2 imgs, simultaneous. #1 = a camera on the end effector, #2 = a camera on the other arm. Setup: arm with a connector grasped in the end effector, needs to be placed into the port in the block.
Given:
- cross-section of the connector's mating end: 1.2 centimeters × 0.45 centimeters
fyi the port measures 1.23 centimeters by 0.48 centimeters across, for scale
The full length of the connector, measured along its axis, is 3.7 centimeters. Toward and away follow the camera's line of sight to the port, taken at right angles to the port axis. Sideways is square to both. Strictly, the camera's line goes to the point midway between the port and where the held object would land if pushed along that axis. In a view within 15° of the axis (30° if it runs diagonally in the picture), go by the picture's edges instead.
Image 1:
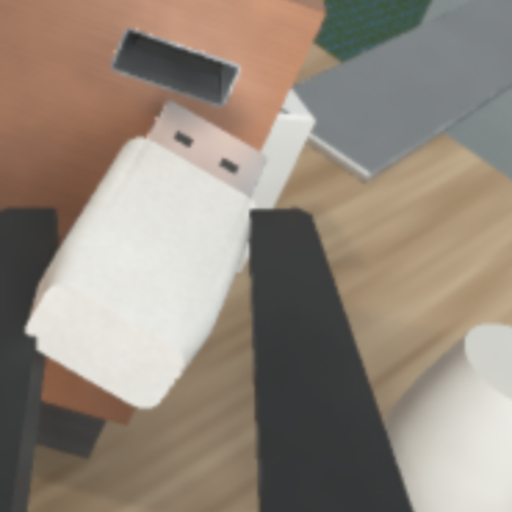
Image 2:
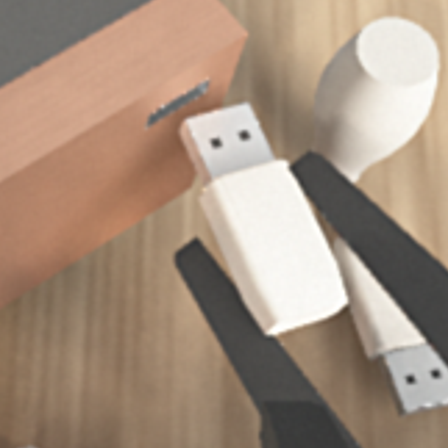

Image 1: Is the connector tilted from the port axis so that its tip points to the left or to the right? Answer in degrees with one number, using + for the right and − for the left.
14
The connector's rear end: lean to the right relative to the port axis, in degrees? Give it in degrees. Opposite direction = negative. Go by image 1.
-14
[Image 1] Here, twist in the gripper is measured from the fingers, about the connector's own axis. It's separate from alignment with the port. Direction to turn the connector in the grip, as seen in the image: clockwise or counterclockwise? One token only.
counterclockwise
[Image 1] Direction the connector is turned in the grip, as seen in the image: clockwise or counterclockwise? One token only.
clockwise
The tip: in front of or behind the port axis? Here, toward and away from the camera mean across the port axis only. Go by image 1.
behind
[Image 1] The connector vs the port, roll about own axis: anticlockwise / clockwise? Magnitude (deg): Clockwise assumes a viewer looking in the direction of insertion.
5 degrees clockwise
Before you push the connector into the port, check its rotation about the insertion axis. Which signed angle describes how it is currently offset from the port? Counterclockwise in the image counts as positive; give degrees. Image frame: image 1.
-5°
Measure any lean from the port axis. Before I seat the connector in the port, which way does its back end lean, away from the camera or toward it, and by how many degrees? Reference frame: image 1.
Toward the camera, by 3 degrees.
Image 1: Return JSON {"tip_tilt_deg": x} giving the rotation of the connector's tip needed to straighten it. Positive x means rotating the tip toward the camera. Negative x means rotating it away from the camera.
{"tip_tilt_deg": 3}
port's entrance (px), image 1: (175, 67)
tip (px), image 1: (209, 143)
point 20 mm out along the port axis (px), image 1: (174, 170)
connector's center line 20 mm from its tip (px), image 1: (158, 241)
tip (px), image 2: (212, 115)
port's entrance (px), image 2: (177, 103)
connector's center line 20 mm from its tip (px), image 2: (261, 221)
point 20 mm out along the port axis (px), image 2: (254, 195)
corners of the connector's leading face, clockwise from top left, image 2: (184, 118), (248, 101), (240, 113), (177, 130)
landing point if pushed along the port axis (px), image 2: (200, 101)
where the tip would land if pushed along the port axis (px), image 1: (209, 126)
